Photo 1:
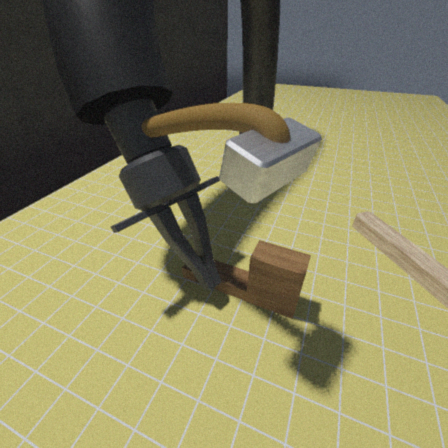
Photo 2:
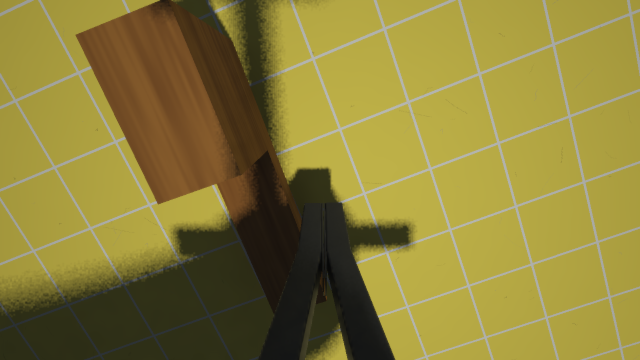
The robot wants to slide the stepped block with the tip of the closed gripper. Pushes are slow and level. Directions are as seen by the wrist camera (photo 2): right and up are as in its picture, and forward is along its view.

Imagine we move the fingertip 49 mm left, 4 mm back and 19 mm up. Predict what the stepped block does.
It slides, and turns clockwise by about 10° (seen from above).
